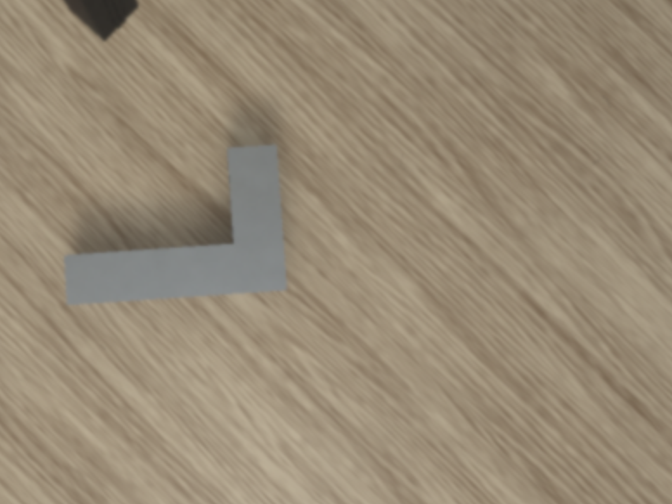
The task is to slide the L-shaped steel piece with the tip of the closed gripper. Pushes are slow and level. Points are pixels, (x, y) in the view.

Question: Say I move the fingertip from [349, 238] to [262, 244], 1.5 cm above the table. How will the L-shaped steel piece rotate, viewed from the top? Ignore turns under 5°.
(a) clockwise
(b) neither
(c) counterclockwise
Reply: b
